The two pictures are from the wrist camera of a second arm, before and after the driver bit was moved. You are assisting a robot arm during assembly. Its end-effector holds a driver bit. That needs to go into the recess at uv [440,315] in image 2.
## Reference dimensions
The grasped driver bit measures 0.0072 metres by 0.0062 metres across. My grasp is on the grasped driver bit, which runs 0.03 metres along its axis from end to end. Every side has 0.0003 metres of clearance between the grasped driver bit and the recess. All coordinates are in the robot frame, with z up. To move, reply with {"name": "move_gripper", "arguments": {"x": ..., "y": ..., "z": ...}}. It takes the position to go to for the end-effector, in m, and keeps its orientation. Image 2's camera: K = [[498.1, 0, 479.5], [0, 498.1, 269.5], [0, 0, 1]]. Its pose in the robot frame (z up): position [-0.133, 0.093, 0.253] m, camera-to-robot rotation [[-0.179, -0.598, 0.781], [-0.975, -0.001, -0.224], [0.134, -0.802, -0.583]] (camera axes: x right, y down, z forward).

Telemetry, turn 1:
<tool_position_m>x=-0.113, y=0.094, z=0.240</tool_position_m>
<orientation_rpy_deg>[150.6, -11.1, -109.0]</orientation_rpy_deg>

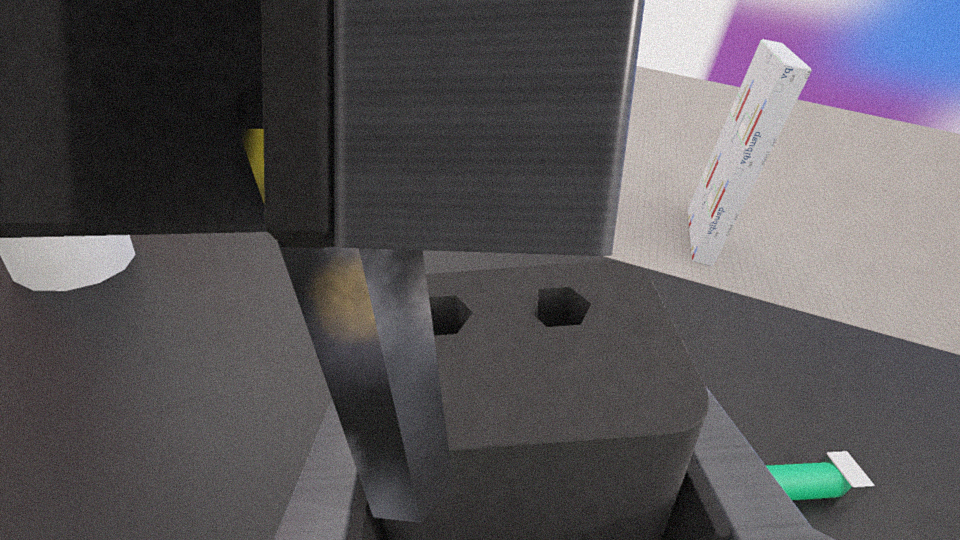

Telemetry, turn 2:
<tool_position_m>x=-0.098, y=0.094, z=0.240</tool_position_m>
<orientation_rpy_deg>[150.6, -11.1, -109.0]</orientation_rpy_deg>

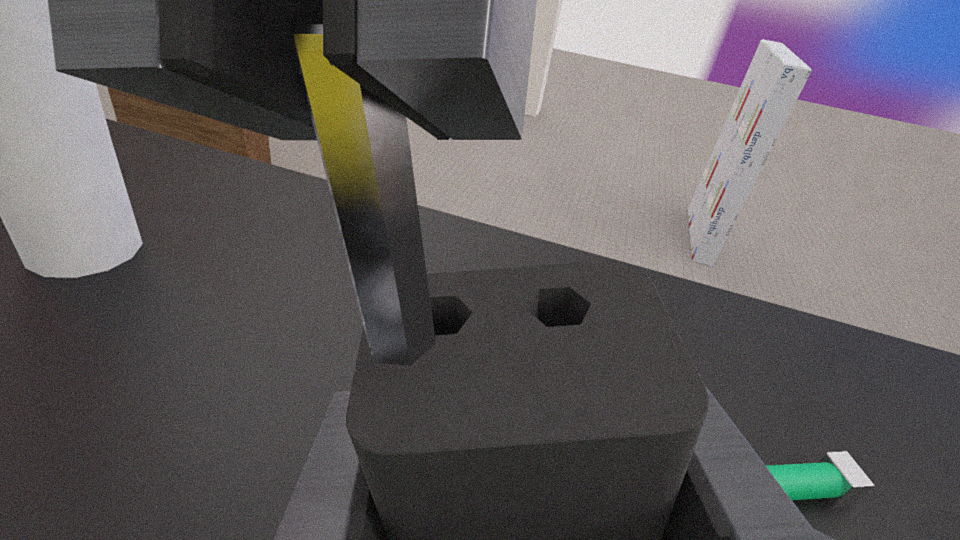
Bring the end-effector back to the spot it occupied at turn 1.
{"name": "move_gripper", "arguments": {"x": -0.113, "y": 0.094, "z": 0.240}}
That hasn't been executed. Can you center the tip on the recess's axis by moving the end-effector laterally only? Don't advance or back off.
{"name": "move_gripper", "arguments": {"x": -0.090, "y": 0.090, "z": 0.241}}
